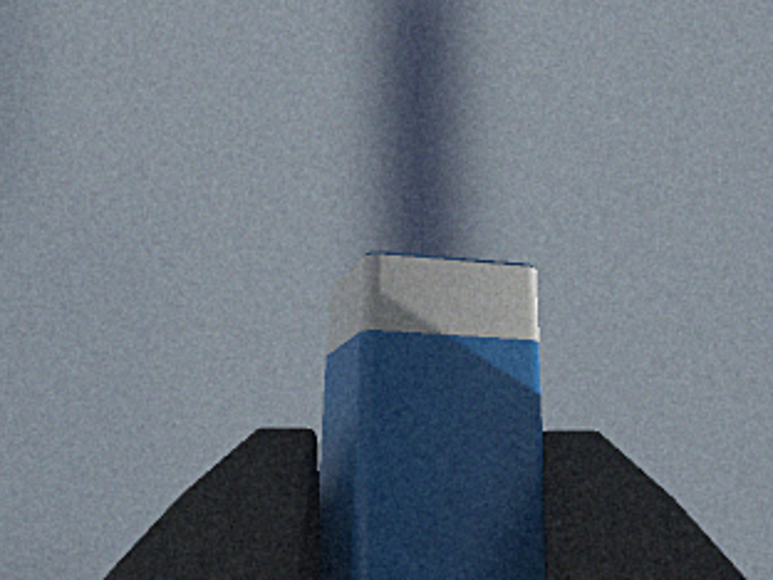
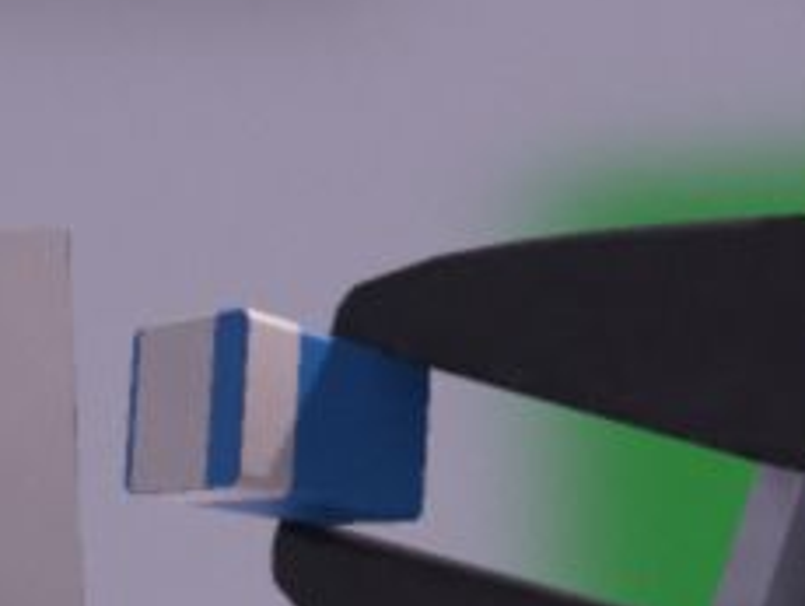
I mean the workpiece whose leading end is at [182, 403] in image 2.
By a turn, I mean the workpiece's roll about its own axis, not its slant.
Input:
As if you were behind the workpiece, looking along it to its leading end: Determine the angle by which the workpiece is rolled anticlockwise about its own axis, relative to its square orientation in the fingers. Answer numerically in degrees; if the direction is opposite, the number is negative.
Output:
-17.0
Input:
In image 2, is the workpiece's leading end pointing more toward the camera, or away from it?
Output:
toward
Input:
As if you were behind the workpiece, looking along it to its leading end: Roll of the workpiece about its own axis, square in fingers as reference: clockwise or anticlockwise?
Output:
clockwise
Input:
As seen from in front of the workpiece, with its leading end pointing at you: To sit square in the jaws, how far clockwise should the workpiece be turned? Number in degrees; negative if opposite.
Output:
17.0
